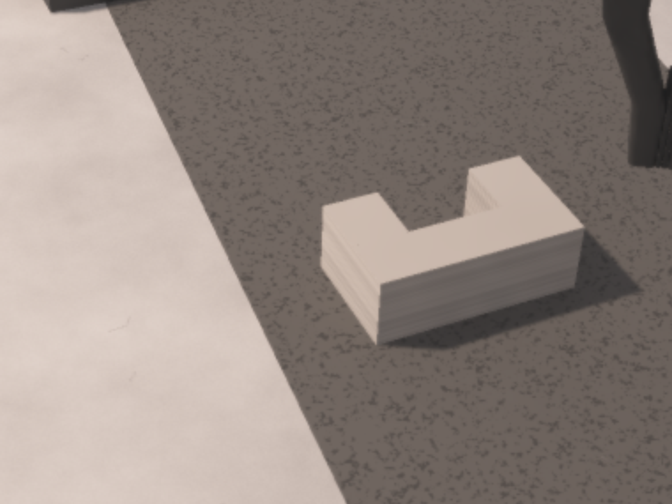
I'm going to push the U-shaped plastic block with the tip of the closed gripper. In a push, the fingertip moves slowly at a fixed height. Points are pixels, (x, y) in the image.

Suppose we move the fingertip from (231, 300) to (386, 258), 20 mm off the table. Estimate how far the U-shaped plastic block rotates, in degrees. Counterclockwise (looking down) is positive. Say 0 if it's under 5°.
0
